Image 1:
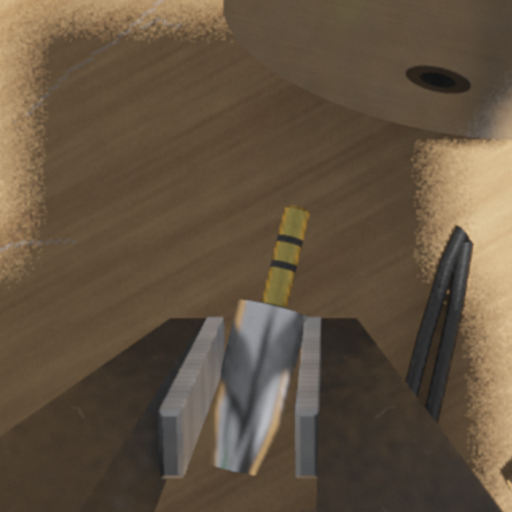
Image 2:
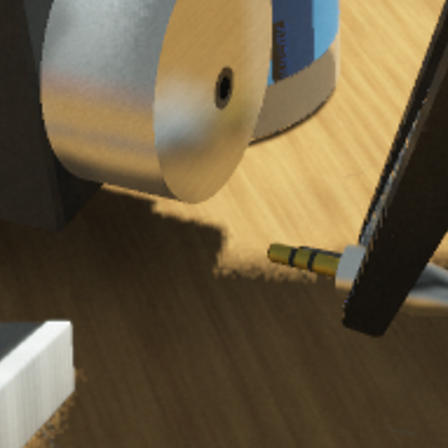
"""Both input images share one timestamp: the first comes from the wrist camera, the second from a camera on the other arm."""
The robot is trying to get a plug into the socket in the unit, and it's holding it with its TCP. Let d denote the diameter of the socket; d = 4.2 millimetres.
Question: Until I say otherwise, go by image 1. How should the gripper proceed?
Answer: Shift the plug 12.9 mm to the right and 22.6 mm toward the viewer. Then slide it straight in.
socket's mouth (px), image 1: [438, 79]
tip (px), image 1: [297, 207]
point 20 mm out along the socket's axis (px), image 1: [397, 249]
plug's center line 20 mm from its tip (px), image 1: [262, 353]
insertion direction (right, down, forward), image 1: [0.24, -0.96, 0.13]
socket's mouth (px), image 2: [224, 88]
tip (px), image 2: [270, 251]
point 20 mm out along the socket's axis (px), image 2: [331, 110]
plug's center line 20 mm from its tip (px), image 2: [378, 278]
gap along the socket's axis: 13.4 mm
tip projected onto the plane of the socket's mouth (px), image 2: [200, 234]
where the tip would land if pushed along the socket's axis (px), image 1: [321, 113]
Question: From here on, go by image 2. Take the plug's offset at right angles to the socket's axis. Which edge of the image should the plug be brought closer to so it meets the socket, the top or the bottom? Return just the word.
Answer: top
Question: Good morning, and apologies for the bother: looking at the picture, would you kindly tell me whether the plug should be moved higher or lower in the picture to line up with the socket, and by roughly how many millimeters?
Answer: Higher, by 25.8 mm
